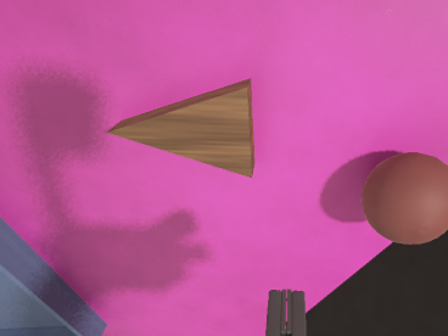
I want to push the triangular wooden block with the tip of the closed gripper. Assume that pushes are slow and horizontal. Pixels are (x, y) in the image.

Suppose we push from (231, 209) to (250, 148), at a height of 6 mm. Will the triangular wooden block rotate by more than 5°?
Yes.
